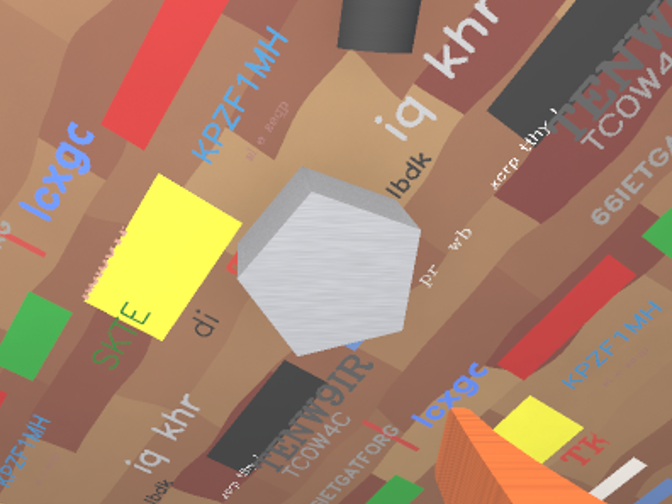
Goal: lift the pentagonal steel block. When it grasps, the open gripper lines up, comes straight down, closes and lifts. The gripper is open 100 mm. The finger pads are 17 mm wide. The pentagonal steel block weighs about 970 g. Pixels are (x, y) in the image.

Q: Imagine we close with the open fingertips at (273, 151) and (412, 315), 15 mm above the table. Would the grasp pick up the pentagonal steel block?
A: Yes
